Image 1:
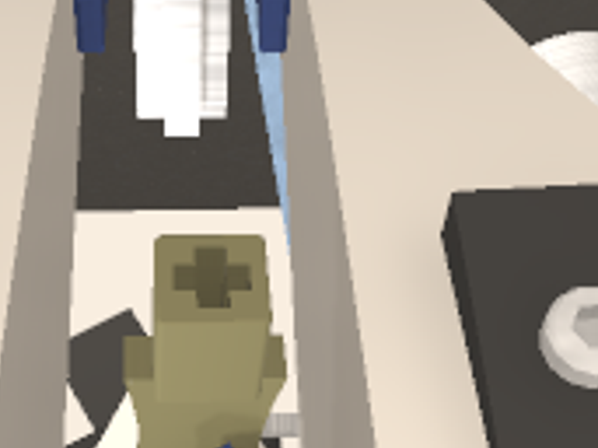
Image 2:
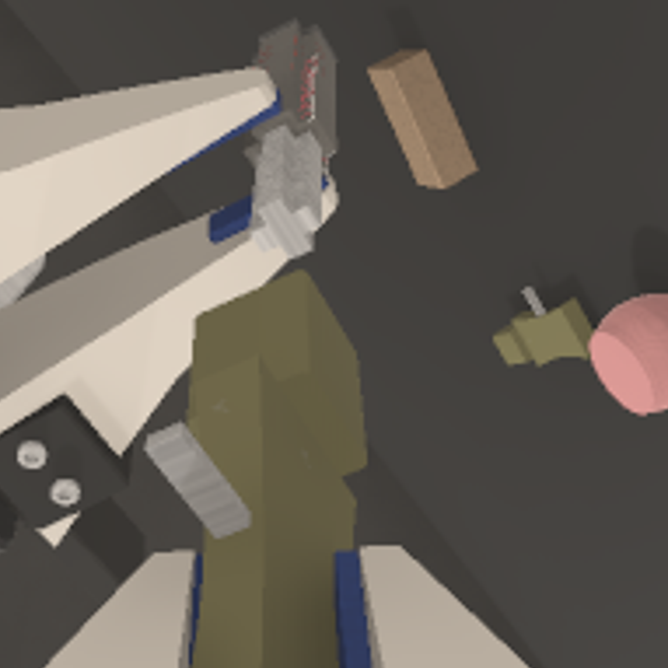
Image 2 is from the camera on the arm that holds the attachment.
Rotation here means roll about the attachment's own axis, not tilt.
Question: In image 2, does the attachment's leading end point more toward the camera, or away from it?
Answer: Away

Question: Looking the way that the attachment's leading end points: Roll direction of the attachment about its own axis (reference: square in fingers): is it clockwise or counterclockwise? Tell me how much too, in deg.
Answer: Counterclockwise, 26.7°
